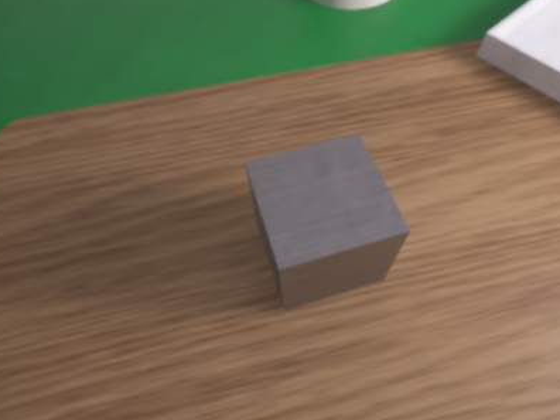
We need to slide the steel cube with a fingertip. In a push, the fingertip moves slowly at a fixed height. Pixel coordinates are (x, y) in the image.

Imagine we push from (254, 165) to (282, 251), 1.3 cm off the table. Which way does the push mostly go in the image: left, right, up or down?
down

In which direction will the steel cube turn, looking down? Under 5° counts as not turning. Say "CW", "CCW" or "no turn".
CCW
